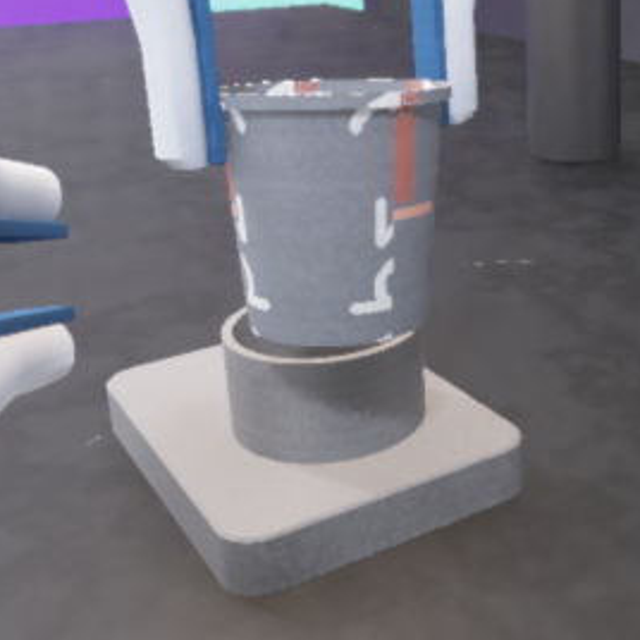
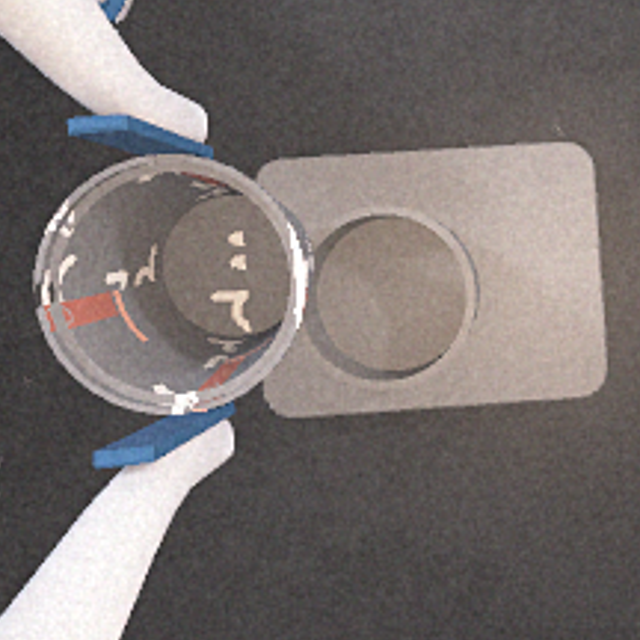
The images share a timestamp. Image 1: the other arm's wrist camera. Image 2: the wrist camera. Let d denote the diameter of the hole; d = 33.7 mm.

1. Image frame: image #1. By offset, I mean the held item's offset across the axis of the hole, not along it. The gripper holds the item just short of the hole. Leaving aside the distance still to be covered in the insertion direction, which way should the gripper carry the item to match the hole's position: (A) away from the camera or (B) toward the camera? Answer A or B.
A

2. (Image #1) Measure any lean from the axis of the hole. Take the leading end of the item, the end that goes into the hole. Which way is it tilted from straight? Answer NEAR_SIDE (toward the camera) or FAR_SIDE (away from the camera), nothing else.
NEAR_SIDE

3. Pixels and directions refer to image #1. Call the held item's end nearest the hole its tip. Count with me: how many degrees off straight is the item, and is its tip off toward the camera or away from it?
5 degrees, toward the camera.

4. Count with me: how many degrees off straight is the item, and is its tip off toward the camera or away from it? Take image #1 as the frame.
5 degrees, toward the camera.

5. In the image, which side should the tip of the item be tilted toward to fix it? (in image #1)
Right

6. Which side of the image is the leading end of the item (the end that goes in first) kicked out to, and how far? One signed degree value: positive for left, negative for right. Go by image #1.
2°

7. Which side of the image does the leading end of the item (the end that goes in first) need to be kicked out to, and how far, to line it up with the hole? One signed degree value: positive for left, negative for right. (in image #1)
-2°

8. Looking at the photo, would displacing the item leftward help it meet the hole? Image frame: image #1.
Yes
